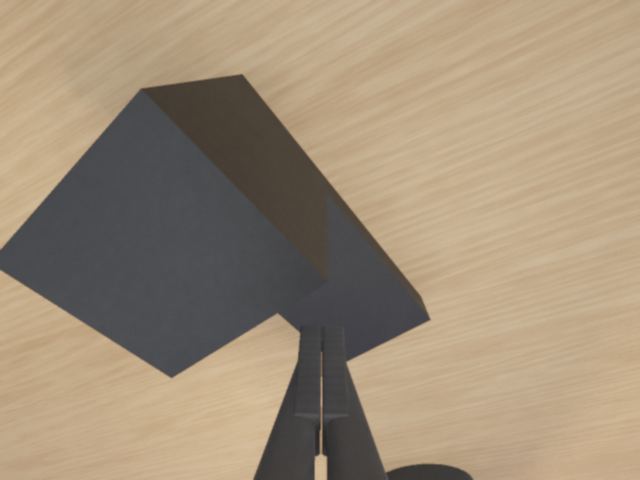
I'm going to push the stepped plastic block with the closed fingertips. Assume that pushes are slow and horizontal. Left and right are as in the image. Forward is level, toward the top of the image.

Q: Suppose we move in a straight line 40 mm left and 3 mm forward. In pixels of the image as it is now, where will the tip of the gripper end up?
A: (180, 335)

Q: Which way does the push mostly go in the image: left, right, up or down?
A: left

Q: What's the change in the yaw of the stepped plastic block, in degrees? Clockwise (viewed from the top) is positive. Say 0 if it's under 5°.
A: 12

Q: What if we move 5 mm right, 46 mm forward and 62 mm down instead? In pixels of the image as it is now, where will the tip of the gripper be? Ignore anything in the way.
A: (335, 131)
